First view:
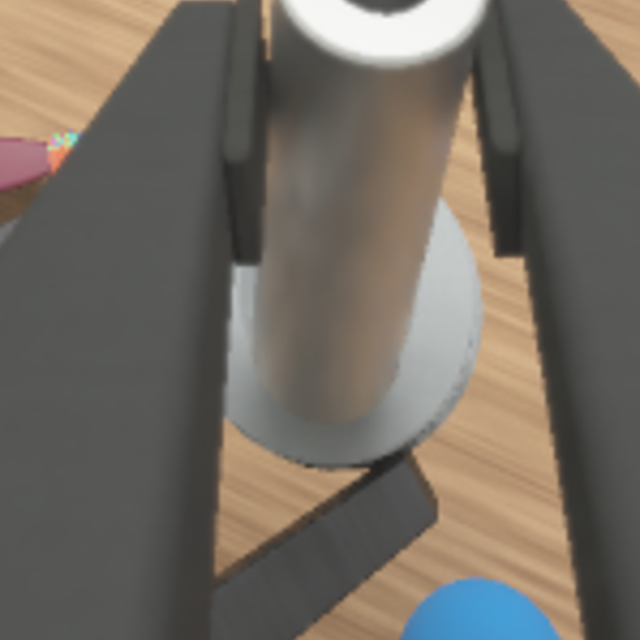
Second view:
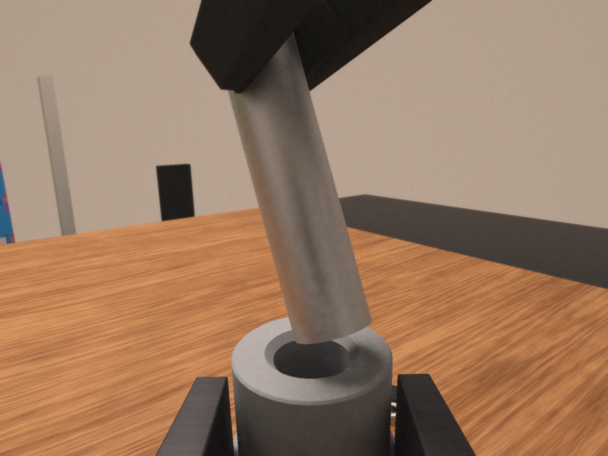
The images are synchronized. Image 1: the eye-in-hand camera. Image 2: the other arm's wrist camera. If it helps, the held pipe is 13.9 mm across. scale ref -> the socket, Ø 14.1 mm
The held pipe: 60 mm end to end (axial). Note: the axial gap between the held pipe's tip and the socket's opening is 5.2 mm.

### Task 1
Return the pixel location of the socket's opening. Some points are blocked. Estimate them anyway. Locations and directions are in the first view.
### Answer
x=326, y=293
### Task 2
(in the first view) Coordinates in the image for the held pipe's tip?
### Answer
x=326, y=342
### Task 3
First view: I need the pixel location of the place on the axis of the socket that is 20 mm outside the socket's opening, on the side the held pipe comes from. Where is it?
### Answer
x=314, y=281
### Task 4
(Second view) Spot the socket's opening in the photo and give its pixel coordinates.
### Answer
x=311, y=350
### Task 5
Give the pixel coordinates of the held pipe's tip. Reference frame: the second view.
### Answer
x=333, y=329
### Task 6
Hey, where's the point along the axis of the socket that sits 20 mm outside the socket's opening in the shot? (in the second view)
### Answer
x=309, y=245
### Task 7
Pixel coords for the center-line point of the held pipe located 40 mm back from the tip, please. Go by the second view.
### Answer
x=273, y=109
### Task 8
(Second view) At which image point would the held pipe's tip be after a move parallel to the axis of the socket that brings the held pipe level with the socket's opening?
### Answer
x=333, y=356
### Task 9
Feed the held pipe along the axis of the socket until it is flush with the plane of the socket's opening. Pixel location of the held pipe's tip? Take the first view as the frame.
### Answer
x=328, y=343
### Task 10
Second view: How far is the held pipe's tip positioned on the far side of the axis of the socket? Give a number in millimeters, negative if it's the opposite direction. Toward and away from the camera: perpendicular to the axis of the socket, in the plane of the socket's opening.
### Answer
-2
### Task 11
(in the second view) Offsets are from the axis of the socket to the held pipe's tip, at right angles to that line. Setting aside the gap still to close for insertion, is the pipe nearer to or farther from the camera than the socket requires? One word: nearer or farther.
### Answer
nearer
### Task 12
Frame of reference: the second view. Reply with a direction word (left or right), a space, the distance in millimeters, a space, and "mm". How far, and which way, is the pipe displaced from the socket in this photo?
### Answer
right 4 mm
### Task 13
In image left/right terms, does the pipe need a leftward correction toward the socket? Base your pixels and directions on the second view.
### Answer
Yes
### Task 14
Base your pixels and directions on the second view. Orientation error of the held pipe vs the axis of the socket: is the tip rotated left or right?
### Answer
Right
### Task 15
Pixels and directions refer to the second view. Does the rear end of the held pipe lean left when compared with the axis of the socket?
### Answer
Yes
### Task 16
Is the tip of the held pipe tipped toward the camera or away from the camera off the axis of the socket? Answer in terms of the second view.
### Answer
Toward
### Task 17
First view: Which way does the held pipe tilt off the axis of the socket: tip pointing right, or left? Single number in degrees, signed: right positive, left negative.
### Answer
-7
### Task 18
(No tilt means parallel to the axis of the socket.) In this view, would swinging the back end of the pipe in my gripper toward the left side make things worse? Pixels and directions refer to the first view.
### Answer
No
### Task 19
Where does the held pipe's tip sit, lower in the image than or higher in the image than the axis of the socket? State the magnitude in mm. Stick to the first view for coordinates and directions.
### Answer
Lower, 4 mm
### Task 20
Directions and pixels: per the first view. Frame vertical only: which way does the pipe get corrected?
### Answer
Toward the top
